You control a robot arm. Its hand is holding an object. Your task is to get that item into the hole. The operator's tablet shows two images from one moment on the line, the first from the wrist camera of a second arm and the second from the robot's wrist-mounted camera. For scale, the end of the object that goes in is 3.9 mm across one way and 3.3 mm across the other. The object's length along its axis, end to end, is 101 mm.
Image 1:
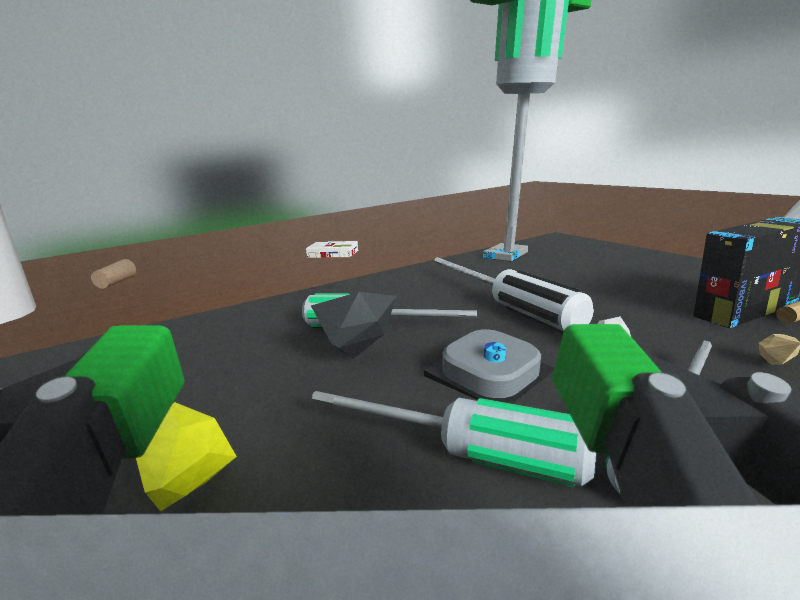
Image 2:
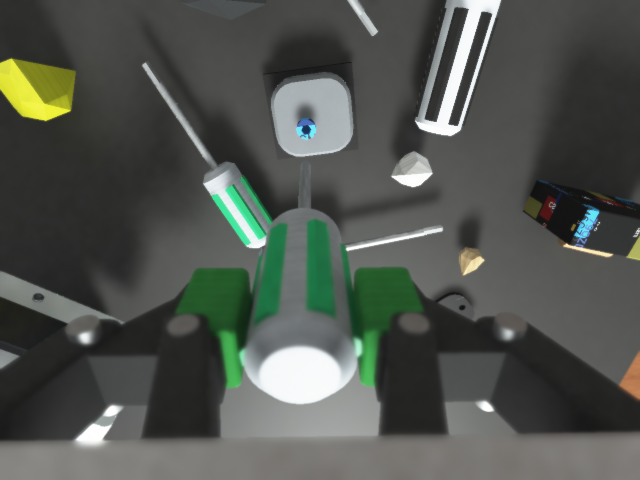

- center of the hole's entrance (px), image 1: (495, 347)
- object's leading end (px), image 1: (508, 251)
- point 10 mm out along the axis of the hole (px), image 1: (496, 326)
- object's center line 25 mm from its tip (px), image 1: (515, 184)
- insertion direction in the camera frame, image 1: [0.03, 0.92, 0.39]
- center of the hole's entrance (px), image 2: (306, 129)
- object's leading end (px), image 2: (305, 164)
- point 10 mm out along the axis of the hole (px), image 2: (305, 135)
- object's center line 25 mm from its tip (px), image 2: (305, 190)
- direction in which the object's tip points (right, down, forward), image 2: [-0.02, -0.50, 0.87]
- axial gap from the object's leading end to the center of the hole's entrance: 43 mm
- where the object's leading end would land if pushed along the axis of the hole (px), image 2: (306, 135)
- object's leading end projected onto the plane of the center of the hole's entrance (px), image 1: (500, 349)
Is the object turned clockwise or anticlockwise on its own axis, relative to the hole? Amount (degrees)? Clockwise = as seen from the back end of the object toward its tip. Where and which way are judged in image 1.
Unclear from this view: somewhere between 15° clockwise and 13° anticlockwise. A closer look or another angle would help.
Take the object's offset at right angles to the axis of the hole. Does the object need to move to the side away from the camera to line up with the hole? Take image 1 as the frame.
Yes
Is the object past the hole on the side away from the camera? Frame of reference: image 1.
No
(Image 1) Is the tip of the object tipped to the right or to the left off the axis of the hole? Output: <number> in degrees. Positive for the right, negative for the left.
-1
